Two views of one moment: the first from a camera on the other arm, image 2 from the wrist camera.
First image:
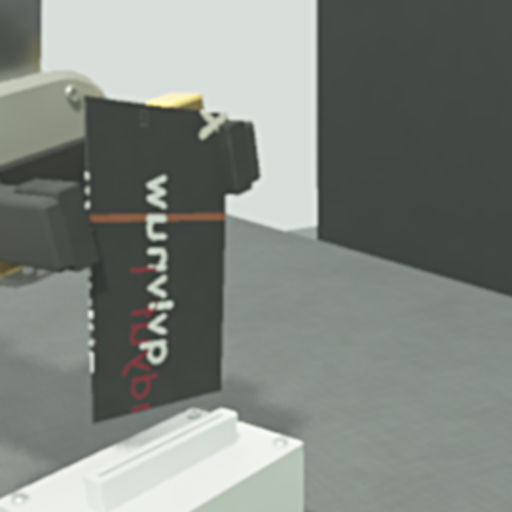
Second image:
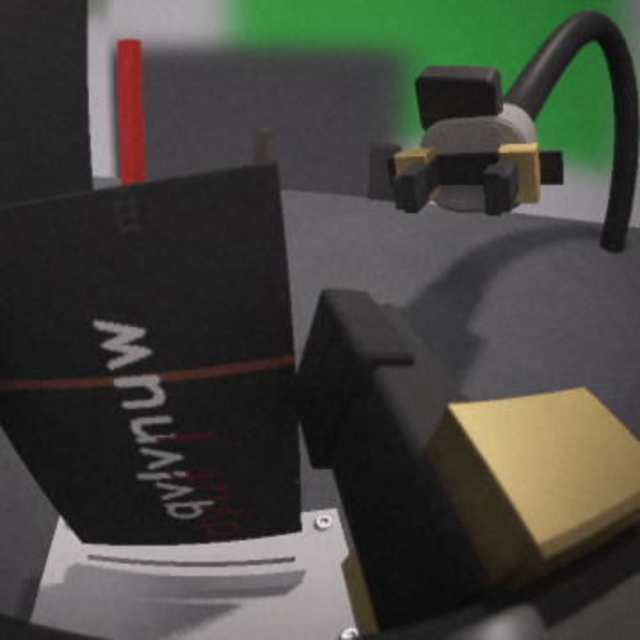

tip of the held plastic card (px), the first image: (162, 405)
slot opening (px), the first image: (165, 442)
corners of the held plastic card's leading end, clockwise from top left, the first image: (96, 422), (216, 391), (218, 391), (98, 423)
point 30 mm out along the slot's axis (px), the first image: (157, 352)
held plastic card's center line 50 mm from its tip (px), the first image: (162, 239)
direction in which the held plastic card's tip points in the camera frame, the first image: [-0.04, 0.95, 0.31]
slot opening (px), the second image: (189, 564)
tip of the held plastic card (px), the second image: (188, 543)
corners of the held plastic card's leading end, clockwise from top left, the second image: (88, 541), (295, 530), (296, 533), (87, 544)
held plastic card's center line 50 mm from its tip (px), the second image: (130, 407)
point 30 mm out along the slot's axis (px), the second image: (184, 507)
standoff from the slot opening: 13 mm
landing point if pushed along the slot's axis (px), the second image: (190, 564)
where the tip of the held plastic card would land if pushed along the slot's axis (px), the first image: (165, 442)

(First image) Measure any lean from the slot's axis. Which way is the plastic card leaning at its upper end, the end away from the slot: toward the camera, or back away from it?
Back away from it

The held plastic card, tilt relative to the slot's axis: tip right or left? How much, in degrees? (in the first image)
left, 5°

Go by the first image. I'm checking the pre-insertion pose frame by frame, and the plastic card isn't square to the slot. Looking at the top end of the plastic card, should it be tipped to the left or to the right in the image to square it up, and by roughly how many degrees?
To the left, about 5°

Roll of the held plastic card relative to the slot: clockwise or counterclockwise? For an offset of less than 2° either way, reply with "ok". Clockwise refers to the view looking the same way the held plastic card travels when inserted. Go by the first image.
ok

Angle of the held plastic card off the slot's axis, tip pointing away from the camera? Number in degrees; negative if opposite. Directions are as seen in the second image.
1
